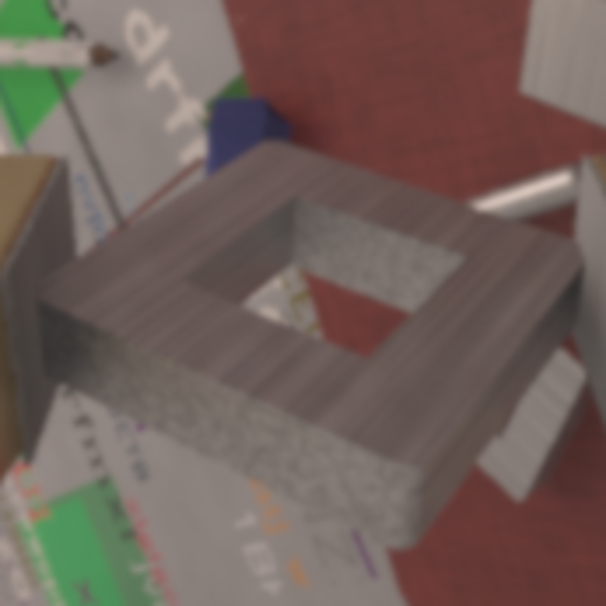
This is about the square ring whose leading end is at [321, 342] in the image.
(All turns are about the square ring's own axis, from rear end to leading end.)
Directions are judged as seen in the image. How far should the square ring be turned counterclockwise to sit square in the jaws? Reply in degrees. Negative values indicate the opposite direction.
31

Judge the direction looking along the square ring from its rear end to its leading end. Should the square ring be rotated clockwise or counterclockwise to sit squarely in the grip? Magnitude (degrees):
counterclockwise, 31 deg
